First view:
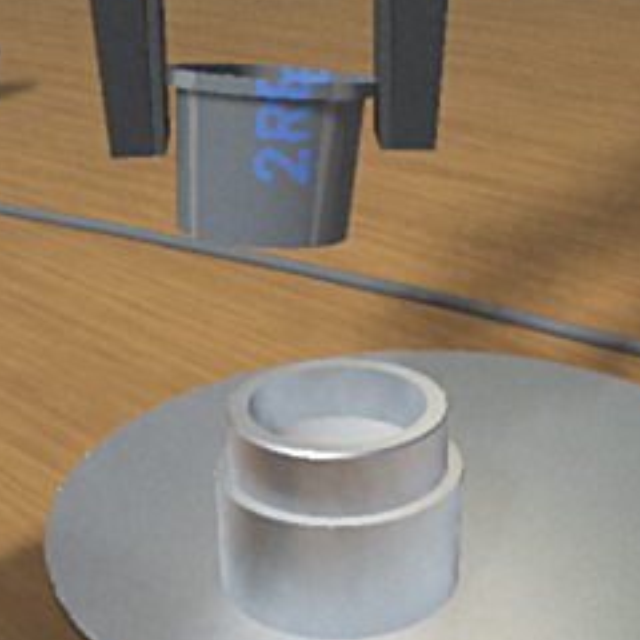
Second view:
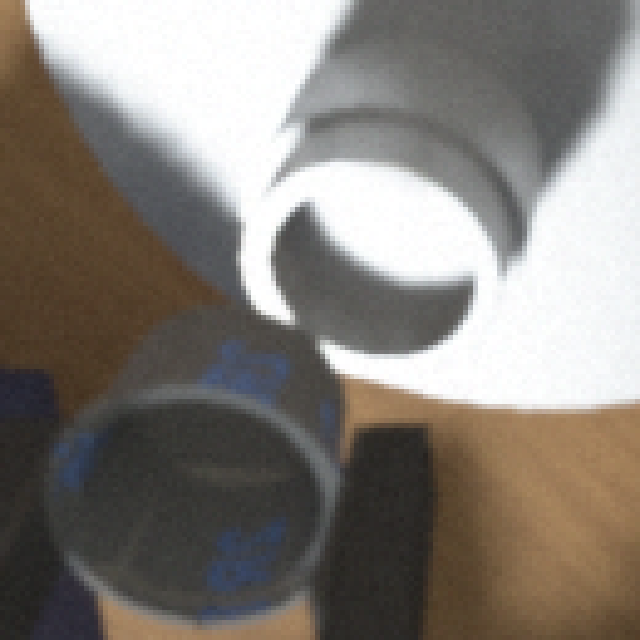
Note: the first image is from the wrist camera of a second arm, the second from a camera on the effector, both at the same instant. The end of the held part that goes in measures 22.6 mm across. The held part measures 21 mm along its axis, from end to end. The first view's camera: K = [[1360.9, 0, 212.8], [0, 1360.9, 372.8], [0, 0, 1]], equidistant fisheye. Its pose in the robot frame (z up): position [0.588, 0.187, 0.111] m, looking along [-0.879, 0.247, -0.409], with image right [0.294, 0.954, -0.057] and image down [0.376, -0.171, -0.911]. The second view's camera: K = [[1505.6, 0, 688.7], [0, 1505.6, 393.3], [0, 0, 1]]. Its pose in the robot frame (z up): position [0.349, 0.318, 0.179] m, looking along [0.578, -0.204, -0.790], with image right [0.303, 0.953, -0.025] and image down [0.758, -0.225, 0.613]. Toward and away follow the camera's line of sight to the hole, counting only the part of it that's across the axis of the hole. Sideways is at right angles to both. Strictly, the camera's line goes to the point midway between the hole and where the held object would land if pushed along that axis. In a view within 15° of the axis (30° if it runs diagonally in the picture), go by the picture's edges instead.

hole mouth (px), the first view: (337, 402)
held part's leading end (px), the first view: (261, 230)
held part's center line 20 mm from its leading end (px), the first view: (271, 78)
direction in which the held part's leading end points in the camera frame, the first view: [-0.05, 0.96, 0.29]
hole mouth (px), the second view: (372, 276)
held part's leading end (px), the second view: (237, 399)
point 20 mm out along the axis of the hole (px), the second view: (337, 378)
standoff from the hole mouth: 25 mm
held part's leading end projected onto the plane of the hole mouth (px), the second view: (292, 268)
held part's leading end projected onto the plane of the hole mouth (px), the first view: (269, 403)
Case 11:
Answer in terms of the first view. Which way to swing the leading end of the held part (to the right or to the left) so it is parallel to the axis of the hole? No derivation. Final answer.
right
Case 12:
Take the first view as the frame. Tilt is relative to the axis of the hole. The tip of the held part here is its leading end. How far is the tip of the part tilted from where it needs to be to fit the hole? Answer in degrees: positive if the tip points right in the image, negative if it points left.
-6°
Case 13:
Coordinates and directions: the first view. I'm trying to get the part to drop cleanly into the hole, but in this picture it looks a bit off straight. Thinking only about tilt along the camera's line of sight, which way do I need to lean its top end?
Toward the camera
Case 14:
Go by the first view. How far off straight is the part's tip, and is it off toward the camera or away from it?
8°, toward the camera
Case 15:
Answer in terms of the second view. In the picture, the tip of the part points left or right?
left
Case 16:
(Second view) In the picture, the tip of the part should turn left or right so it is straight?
right
